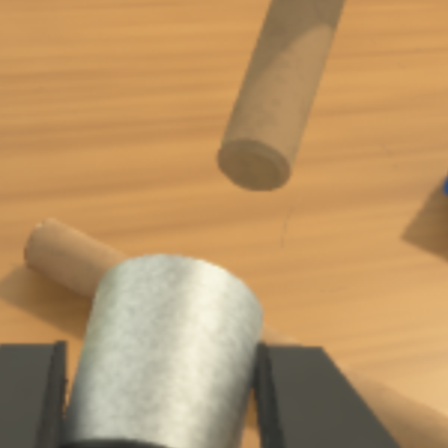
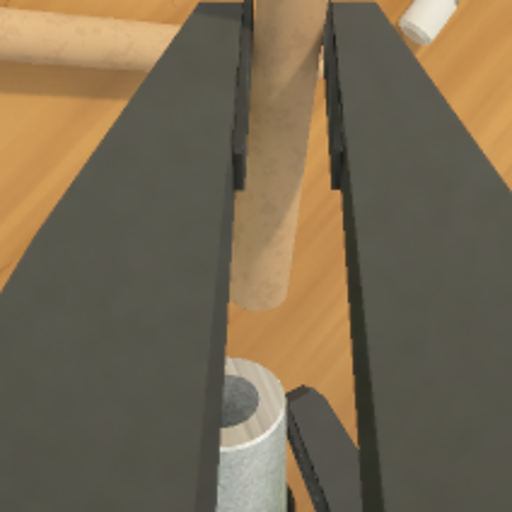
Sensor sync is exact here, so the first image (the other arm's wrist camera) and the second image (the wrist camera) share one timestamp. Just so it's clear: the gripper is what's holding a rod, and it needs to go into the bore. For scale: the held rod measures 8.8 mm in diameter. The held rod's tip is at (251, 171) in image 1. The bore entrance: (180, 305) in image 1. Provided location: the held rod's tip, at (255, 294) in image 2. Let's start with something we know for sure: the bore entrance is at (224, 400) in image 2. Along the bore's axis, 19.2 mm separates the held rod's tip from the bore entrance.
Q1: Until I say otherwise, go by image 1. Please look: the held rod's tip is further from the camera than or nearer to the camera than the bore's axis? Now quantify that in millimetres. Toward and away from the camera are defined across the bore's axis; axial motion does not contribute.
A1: nearer, 2 mm
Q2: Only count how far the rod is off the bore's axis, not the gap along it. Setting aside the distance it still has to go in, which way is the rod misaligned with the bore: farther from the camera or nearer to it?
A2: Nearer
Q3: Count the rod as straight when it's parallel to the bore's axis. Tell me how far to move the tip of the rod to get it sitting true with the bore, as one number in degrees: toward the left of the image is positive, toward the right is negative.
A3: -6°
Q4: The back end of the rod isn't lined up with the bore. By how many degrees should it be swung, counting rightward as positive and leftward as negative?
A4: -6°
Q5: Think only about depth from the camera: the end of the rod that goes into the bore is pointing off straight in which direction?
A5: Away from the camera
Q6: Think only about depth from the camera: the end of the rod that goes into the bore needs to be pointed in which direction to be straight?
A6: Toward the camera
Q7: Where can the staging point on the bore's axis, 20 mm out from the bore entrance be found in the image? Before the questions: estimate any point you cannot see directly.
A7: (210, 167)
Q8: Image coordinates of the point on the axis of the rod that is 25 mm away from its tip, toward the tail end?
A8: (302, 18)
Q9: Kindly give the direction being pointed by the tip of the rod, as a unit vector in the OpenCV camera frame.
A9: [-0.28, 0.83, -0.49]
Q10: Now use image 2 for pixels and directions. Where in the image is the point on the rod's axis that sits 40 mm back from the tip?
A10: (286, 46)
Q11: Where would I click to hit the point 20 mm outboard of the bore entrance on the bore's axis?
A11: (220, 294)
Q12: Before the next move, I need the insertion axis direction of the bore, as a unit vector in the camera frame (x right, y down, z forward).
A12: [-0.01, 0.90, 0.43]
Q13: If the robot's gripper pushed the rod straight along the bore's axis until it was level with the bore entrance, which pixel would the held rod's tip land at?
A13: (257, 395)
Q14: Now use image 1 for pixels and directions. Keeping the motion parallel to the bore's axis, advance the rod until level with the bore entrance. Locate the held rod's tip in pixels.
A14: (224, 305)
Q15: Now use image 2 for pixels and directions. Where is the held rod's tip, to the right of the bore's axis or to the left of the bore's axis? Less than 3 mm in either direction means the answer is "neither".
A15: right
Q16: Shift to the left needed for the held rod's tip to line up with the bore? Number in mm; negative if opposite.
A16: +5
